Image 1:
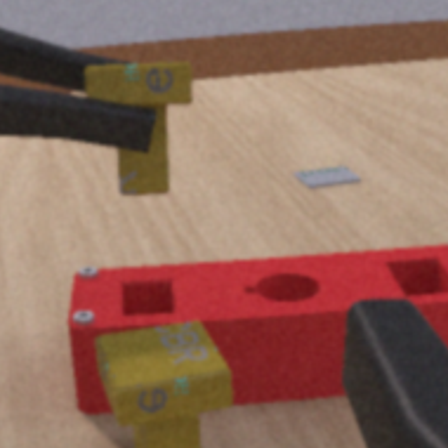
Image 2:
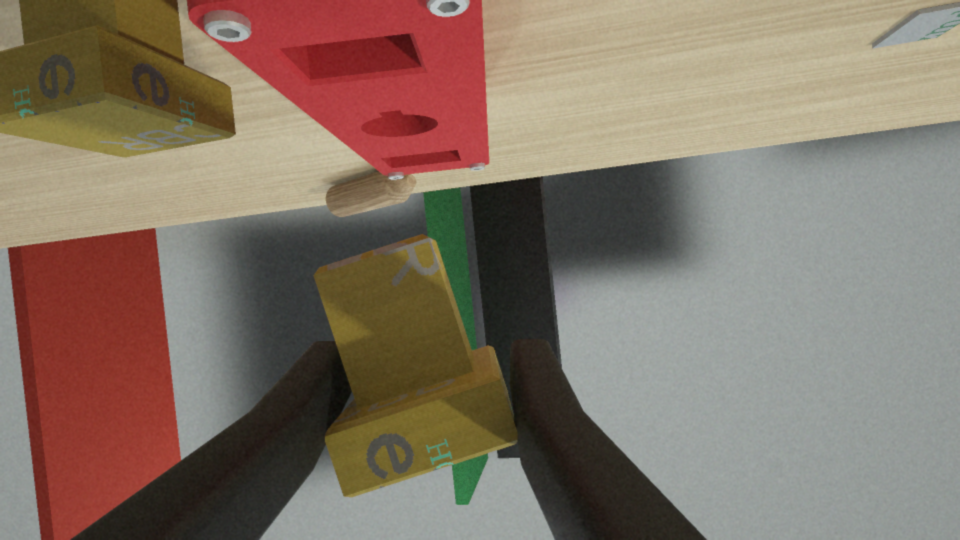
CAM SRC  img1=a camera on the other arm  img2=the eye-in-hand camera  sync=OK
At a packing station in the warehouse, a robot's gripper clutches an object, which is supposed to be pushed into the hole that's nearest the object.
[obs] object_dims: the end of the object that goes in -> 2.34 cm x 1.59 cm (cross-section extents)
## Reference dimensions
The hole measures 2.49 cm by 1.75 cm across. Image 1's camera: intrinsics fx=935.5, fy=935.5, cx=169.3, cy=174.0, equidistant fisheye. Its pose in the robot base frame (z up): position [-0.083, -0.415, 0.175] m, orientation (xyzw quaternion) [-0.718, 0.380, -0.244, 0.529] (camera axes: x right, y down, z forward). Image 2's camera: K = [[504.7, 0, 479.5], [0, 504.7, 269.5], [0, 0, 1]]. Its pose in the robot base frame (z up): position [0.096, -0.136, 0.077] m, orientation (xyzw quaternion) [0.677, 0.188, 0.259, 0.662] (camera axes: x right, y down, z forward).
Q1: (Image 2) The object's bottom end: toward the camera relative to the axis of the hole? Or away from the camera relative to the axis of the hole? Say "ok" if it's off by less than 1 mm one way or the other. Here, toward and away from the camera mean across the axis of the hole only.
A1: Away

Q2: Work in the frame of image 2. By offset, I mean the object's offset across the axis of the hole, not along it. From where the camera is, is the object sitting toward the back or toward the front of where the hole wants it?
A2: back

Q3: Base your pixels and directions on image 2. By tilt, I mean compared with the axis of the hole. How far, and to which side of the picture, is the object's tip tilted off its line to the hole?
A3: 12° to the left

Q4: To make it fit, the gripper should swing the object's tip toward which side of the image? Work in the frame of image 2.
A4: Right

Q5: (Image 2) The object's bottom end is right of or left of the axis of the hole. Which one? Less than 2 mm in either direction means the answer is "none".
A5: none

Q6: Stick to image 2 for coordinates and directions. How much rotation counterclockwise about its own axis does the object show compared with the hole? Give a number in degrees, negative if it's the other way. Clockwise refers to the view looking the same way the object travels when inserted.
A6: -2
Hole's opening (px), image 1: [147, 296]
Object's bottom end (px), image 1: [145, 190]
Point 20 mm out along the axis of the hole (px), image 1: [144, 243]
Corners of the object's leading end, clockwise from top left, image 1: [126, 187], [166, 185], [165, 194], [123, 196]
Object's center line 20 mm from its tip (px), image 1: [143, 130]
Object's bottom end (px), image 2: [377, 251]
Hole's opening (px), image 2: [355, 62]
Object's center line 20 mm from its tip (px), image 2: [407, 342]
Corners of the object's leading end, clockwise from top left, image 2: [319, 267], [422, 233], [428, 237], [338, 266]
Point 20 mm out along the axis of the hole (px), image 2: [365, 160]
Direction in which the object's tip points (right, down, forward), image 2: [-0.31, -0.95, -0.02]
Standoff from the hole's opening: 39 mm
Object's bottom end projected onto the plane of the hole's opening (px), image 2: [357, 65]
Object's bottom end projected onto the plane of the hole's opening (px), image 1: [152, 296]
